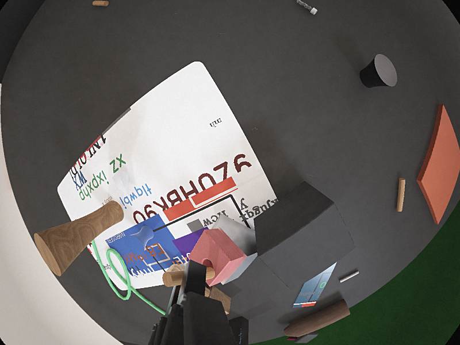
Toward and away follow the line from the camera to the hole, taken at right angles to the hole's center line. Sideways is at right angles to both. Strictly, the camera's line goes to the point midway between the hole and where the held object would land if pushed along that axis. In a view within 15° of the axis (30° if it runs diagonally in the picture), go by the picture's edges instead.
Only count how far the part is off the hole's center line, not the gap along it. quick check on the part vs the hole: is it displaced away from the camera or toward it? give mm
toward the camera, 2 mm
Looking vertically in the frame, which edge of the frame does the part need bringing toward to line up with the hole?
The top edge
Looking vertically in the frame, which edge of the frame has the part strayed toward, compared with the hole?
The bottom edge
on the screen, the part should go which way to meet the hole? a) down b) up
b
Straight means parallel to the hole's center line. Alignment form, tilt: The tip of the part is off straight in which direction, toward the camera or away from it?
The tip is off straight by 10° away from the camera.
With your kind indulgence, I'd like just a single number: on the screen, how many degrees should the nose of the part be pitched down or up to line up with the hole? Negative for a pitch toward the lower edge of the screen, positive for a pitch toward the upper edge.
+5°
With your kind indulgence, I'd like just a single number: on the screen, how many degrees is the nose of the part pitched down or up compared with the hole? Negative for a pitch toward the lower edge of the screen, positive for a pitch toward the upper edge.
-5°
